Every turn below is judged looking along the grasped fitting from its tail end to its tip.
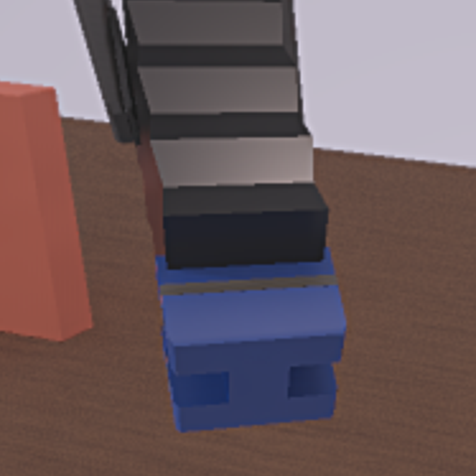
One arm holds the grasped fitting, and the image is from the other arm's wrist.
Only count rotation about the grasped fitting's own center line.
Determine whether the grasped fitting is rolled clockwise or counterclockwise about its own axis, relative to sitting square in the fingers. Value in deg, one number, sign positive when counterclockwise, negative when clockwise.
7
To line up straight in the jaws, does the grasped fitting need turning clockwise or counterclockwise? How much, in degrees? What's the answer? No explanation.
clockwise, 7 degrees
